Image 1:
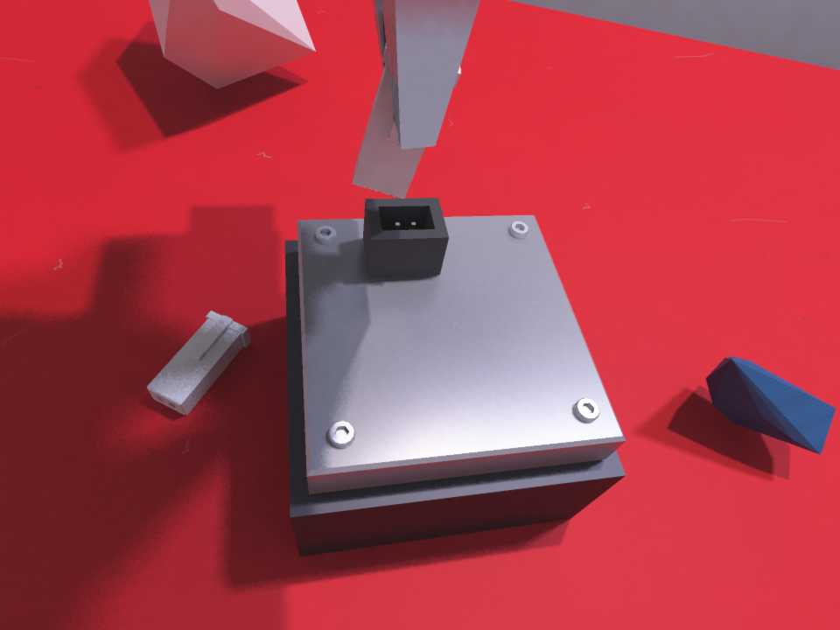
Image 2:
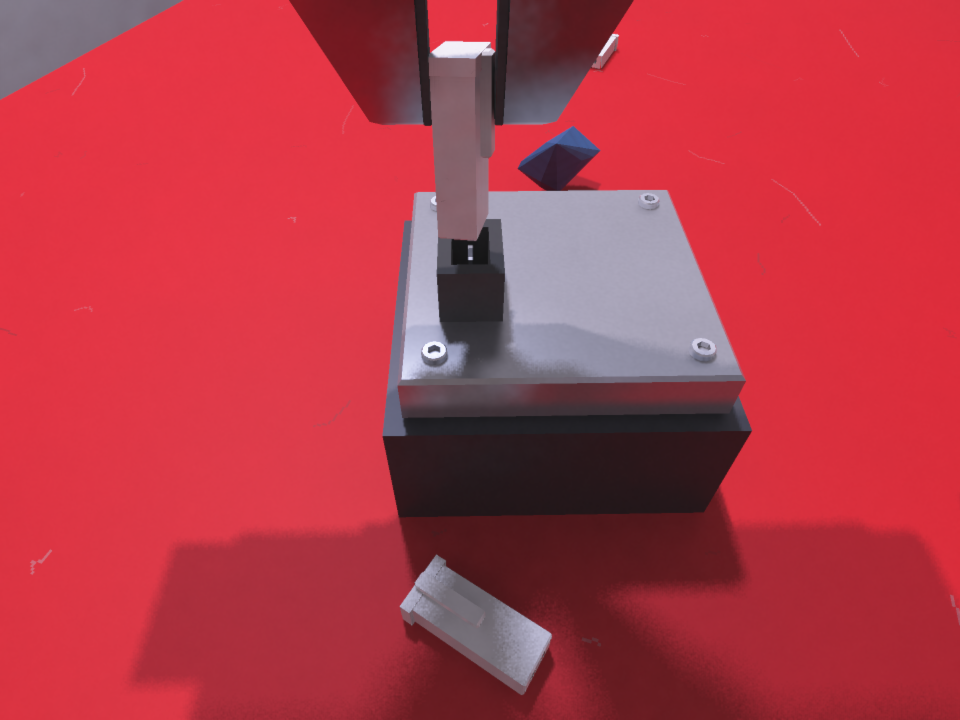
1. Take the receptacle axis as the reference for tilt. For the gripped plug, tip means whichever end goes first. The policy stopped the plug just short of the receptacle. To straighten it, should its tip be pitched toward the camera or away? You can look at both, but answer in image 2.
Its tip should be pitched away from the camera.
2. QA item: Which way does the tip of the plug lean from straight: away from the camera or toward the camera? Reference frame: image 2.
The tip leans 12° toward the camera.
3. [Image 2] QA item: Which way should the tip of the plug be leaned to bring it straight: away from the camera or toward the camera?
The tip should be leaned 12° away from the camera.
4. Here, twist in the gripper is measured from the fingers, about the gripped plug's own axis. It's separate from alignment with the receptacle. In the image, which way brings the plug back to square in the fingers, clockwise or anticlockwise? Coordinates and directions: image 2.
anticlockwise
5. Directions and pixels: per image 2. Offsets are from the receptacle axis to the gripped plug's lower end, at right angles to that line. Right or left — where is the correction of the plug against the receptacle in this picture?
Right
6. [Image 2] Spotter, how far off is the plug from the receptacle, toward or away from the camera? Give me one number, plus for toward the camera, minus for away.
+5.3 mm
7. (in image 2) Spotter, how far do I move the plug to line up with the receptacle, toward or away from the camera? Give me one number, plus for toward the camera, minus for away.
-5.3 mm
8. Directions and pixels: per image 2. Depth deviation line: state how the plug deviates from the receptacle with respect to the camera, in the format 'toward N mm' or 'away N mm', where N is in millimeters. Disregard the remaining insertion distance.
toward 5.3 mm
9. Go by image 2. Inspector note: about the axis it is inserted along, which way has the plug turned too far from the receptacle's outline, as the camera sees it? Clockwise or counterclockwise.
clockwise
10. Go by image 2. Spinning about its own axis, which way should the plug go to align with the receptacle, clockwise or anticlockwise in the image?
It should go anticlockwise.
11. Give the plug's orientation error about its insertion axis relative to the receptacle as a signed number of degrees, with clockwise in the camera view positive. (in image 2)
12°
